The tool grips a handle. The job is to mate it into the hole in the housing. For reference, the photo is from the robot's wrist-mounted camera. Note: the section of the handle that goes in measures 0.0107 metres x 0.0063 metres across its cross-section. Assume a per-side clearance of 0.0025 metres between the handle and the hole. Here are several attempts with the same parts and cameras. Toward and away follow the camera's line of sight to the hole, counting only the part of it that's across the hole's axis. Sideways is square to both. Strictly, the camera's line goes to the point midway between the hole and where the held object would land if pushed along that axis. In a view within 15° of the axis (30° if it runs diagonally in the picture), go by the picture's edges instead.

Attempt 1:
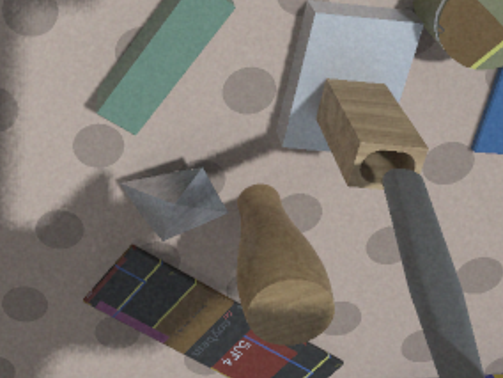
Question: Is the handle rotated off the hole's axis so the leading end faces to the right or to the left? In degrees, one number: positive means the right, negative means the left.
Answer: 6

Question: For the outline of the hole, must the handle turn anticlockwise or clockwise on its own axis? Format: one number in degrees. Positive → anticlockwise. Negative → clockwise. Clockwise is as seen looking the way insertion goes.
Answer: -6

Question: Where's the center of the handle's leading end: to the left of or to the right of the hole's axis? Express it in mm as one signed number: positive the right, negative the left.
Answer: 2

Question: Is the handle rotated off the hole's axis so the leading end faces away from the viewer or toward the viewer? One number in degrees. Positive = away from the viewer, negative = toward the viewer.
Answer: 13

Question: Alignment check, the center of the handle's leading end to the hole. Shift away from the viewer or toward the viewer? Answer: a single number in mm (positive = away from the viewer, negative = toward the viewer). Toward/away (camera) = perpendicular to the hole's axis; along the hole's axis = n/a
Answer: 2

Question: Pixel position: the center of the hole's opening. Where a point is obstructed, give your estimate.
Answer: (387, 167)

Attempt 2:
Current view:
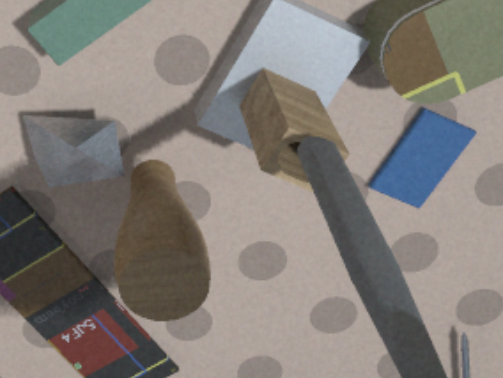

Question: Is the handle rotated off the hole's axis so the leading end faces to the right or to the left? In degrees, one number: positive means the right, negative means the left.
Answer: 0

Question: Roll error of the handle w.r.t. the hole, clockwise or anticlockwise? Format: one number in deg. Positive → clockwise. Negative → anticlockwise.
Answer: -25

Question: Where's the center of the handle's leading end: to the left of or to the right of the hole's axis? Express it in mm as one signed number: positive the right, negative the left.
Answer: 4

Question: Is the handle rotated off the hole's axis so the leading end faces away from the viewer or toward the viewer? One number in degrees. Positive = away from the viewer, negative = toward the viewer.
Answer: 0

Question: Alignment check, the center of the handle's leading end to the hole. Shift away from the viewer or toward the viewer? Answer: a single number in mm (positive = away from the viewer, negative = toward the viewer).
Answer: 6

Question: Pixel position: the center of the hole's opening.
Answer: (305, 162)

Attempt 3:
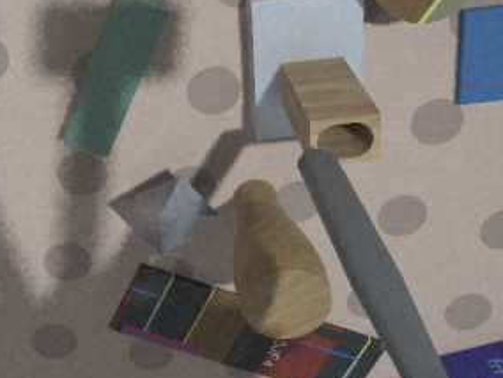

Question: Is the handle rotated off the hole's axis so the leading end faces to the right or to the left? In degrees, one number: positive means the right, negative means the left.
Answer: -1

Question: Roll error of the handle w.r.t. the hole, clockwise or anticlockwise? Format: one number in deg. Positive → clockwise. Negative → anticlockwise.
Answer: 0

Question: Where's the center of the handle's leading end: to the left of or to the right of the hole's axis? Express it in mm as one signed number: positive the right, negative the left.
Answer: -9

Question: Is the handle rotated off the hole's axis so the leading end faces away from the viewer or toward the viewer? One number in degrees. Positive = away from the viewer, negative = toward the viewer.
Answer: 2

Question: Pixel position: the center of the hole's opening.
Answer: (345, 141)

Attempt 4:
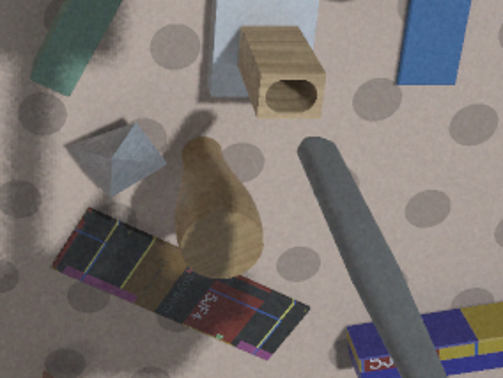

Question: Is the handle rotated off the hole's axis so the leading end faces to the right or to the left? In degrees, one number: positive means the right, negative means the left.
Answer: 0

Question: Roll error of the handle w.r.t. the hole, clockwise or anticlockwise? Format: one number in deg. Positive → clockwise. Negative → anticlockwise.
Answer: 0

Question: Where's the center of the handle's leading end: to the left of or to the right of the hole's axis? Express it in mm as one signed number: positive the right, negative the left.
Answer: 0

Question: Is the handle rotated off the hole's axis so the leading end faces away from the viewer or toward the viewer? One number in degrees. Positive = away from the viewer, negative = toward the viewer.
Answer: 0

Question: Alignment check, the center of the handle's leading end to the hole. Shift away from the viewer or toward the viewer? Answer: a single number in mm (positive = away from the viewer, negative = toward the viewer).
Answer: 0

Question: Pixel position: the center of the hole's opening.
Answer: (291, 96)
